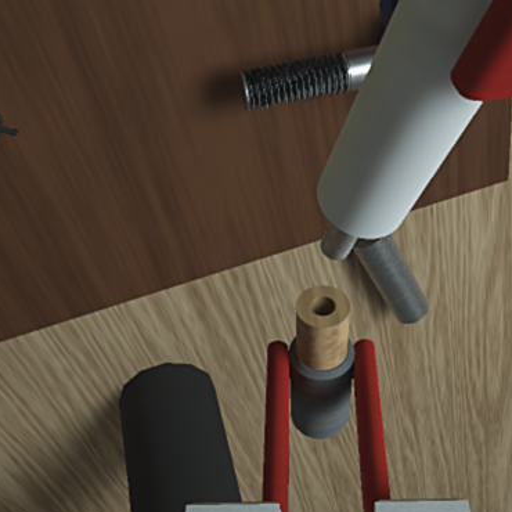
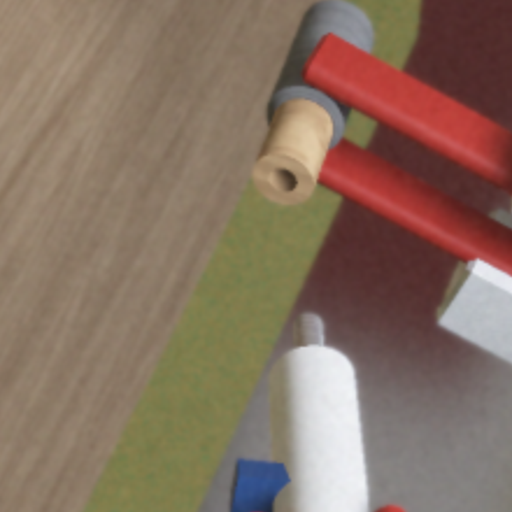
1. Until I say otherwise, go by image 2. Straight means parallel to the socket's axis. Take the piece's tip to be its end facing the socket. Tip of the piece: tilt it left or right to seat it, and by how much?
Right by 13°
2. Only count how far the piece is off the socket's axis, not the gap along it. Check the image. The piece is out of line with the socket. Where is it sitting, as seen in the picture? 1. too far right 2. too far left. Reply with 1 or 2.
1
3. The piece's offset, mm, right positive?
10.0 mm
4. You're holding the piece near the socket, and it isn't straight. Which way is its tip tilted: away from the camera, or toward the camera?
away
